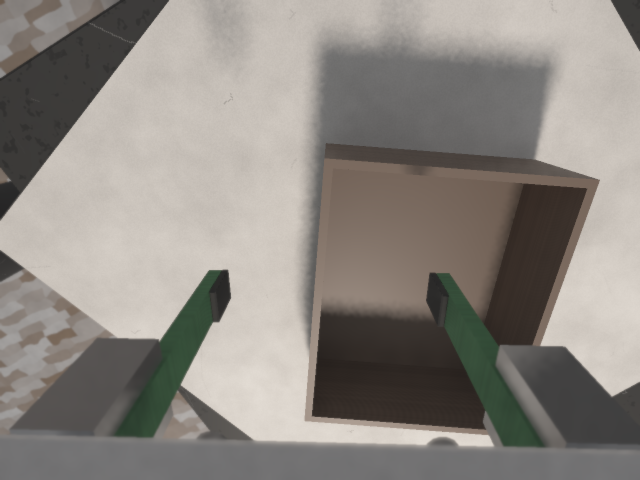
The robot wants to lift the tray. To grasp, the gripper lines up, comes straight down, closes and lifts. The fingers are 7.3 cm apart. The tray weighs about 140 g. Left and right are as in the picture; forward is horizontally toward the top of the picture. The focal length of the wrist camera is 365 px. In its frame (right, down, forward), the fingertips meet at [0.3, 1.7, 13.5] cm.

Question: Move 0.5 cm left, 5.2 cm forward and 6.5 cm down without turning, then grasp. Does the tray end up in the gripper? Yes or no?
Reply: No

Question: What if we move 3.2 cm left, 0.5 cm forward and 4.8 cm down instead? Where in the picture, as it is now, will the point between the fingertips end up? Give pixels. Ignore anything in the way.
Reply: [264, 228]

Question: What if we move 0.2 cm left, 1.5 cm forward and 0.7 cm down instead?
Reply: [324, 242]

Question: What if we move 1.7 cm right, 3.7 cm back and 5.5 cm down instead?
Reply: [359, 295]

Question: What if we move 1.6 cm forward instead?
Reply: [328, 245]
